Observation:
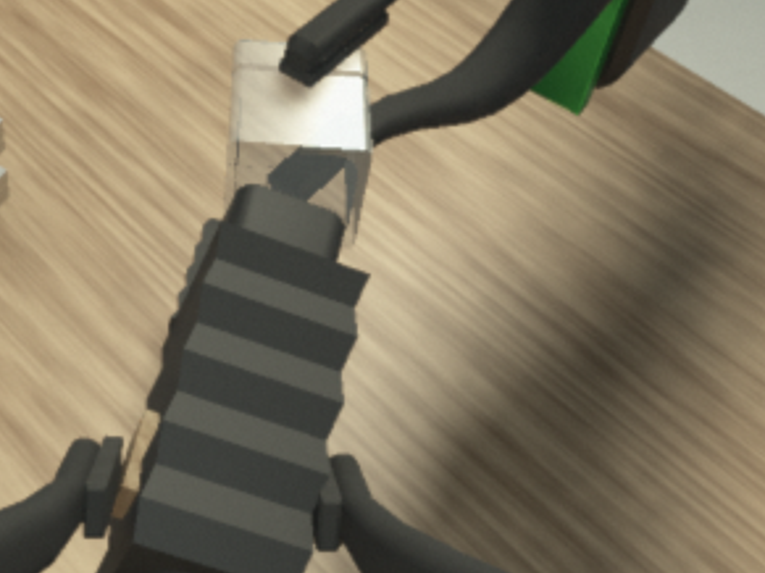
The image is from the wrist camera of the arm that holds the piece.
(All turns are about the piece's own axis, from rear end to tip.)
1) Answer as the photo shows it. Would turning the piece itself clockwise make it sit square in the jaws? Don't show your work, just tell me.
no
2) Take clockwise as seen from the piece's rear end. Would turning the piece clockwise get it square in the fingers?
no
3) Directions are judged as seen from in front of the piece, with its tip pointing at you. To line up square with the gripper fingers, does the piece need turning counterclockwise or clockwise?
clockwise
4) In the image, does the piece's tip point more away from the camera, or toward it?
away
